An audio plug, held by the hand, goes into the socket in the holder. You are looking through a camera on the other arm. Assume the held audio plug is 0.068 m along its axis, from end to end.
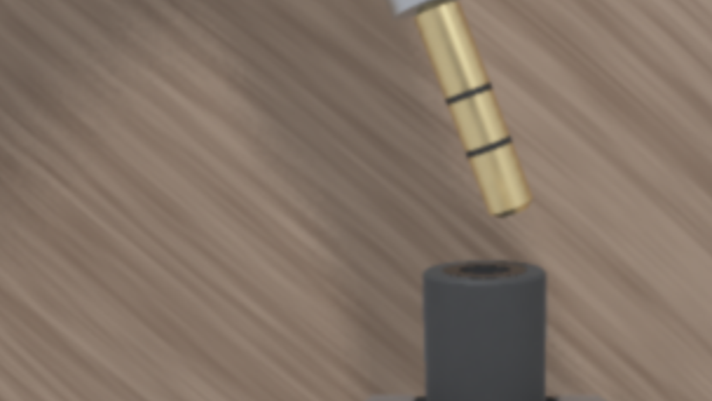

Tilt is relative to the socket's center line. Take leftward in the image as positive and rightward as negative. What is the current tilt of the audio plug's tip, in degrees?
-20°
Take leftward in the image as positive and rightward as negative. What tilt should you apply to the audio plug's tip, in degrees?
20°
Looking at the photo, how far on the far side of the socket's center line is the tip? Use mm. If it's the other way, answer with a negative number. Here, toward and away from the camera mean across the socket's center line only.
2
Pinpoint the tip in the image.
x=513, y=212
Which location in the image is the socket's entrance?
x=484, y=269
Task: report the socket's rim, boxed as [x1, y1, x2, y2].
[458, 265, 510, 274]
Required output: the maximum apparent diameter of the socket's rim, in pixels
52
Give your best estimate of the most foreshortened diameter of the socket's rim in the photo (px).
9
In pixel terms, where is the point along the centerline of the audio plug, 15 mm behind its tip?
x=474, y=107
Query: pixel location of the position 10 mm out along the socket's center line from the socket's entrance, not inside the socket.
x=484, y=195
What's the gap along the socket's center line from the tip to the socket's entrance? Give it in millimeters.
8 mm
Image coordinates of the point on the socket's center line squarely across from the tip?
x=484, y=213
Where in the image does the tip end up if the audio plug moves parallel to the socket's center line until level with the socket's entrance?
x=512, y=266
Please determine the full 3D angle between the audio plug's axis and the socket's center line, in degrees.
21
